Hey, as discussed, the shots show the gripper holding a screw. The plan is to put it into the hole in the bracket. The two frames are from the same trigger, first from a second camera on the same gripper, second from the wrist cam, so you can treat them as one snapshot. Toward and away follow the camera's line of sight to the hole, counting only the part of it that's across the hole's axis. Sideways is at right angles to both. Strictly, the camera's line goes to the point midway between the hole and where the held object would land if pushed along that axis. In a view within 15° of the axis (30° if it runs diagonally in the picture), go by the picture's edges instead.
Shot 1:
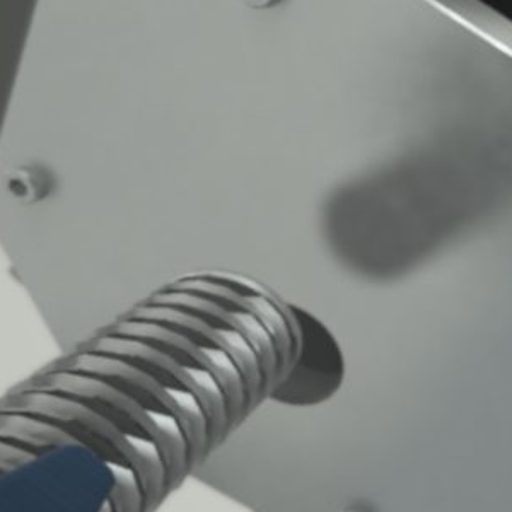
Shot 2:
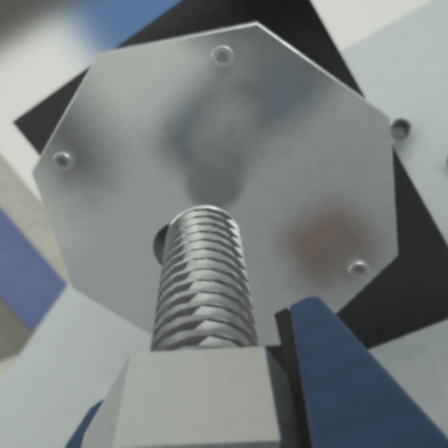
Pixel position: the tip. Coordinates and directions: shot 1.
(233, 327)
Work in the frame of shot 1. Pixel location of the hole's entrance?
(284, 354)
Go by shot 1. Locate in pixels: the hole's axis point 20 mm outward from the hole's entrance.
(145, 466)
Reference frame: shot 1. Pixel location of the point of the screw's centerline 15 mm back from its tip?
(118, 422)
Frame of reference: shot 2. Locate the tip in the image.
(203, 235)
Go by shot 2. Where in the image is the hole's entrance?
(184, 249)
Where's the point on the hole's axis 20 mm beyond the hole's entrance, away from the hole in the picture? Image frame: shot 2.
(170, 308)
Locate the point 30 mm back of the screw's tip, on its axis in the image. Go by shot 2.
(204, 360)
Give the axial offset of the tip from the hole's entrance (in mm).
11.6 mm
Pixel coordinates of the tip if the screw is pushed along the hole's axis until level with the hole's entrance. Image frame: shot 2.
(208, 208)
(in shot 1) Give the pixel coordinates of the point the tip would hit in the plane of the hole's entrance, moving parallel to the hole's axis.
(307, 274)
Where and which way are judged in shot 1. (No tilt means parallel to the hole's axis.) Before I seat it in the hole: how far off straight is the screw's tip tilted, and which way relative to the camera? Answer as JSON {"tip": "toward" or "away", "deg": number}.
{"tip": "away", "deg": 4}
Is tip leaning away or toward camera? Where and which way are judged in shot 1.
away
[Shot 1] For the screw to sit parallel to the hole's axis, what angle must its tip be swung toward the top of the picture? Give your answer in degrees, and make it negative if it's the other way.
-4
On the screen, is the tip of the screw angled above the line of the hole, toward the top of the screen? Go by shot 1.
Yes
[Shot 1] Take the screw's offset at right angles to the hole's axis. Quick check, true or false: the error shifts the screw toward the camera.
True
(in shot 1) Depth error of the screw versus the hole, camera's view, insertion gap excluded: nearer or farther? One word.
nearer
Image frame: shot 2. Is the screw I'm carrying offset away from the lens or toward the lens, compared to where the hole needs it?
It's offset toward the lens.
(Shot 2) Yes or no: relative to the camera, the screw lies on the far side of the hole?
No
